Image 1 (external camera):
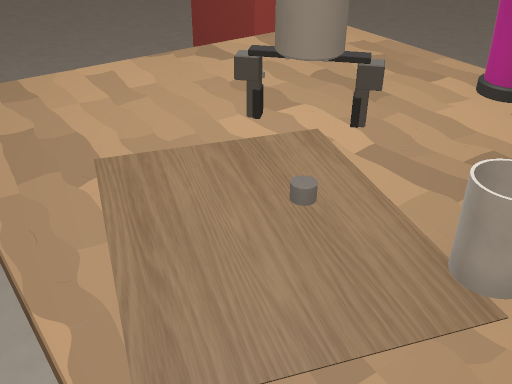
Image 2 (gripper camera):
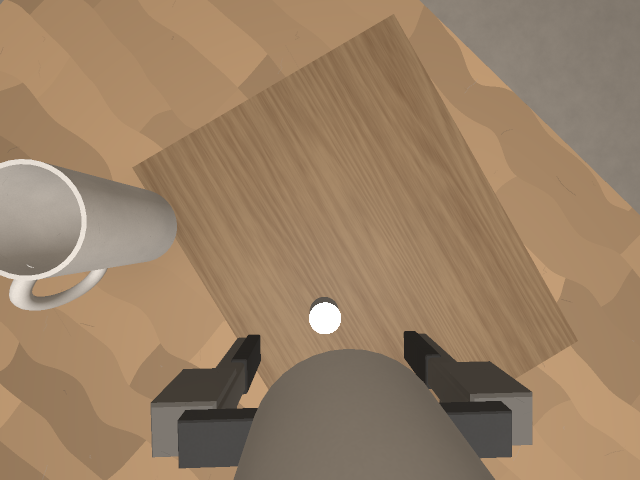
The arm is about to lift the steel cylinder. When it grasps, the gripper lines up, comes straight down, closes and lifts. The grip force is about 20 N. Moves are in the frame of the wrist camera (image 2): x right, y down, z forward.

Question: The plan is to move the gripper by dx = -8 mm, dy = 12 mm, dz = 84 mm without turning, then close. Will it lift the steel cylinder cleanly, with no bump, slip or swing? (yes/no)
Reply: yes

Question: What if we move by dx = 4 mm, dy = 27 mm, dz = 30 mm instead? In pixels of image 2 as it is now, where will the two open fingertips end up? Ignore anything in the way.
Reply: [276, 366] and [394, 363]

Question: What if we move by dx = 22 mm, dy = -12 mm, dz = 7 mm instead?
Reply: [297, 324] and [433, 321]
